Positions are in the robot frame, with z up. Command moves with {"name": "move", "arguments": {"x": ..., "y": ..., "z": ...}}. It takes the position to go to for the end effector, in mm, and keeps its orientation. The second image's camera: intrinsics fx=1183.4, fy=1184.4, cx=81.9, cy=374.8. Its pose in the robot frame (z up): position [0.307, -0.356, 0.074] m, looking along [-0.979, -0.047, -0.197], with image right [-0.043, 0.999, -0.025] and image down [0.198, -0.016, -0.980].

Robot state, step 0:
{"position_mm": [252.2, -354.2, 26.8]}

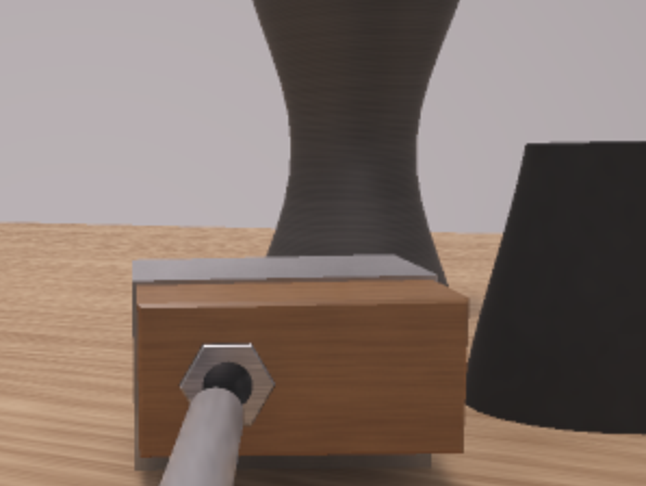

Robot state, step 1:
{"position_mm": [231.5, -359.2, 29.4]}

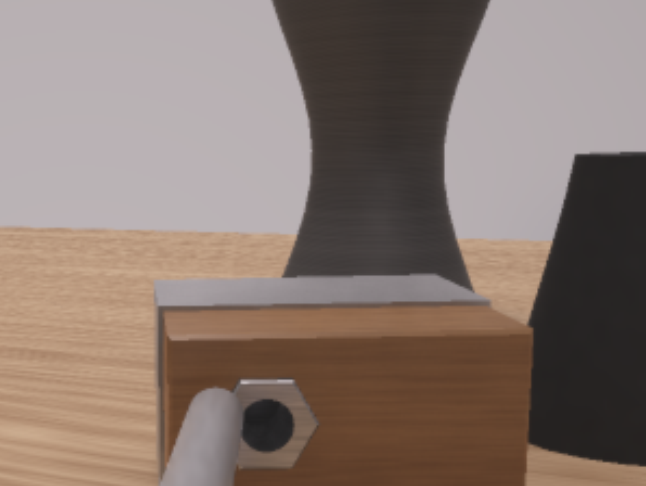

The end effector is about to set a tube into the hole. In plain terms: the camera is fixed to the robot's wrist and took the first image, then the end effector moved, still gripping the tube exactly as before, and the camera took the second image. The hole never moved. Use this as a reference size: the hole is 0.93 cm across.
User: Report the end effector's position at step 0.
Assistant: [252.2, -354.2, 26.8]
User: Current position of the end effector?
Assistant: [231.5, -359.2, 29.4]
